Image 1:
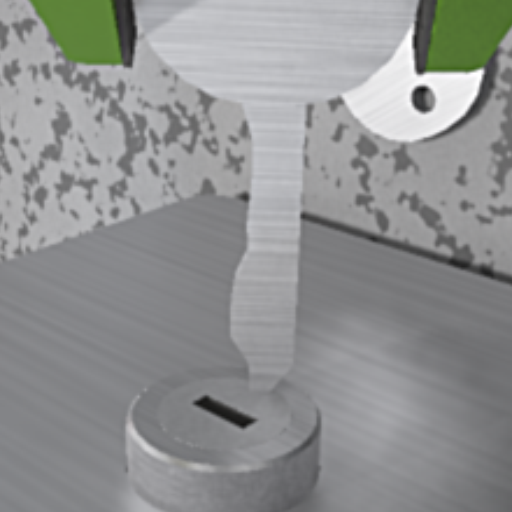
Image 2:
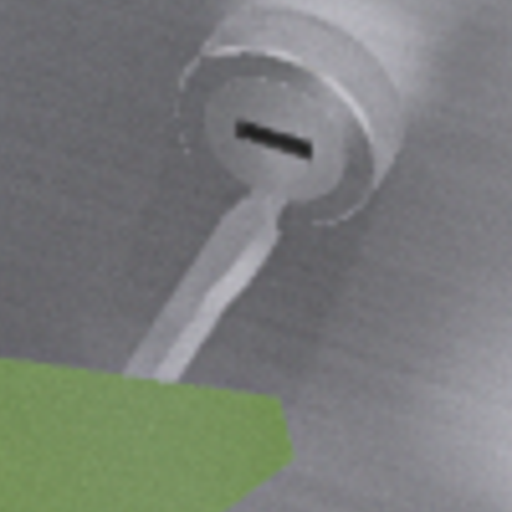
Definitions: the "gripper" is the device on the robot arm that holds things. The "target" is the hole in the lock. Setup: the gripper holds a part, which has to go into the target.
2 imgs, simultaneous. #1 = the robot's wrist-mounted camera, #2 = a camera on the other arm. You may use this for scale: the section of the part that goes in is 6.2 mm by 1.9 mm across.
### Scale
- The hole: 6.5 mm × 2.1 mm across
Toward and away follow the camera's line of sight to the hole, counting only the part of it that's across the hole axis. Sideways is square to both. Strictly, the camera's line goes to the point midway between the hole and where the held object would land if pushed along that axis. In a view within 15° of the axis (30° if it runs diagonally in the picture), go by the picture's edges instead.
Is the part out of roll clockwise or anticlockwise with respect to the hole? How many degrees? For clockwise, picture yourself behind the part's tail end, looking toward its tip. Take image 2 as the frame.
Anticlockwise, 39°

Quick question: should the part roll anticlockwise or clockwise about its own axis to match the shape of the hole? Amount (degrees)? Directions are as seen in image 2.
Clockwise, 39°

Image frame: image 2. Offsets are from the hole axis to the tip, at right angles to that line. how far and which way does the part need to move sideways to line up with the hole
2.3 mm left

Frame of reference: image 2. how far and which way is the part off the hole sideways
2.3 mm right

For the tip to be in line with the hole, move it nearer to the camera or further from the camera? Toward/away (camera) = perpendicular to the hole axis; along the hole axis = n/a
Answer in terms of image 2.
Nearer

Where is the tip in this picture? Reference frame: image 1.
x=258, y=387

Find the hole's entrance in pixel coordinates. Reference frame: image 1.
x=224, y=412

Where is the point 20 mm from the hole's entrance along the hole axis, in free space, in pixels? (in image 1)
x=227, y=205

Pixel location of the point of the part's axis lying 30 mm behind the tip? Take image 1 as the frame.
x=271, y=78

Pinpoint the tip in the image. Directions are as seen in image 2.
x=274, y=191

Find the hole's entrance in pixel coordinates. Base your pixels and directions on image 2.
x=274, y=139

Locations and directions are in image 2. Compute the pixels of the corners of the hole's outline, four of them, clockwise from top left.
x=237, y=117, x=312, y=141, x=311, y=161, x=236, y=137

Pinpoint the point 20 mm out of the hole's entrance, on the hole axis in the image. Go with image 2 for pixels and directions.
x=169, y=298

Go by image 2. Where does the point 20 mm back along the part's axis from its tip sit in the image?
x=170, y=353

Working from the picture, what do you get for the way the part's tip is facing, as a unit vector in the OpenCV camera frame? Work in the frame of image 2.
[0.41, -0.67, 0.62]

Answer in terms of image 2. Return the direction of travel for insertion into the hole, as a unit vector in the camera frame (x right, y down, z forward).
[0.41, -0.66, 0.64]

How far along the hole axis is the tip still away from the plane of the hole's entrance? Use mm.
0.2 mm

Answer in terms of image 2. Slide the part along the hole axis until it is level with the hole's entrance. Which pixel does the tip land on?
x=275, y=189

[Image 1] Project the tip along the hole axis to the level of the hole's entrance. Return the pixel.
x=258, y=389

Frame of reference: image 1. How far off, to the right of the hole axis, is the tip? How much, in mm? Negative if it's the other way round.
+3.1
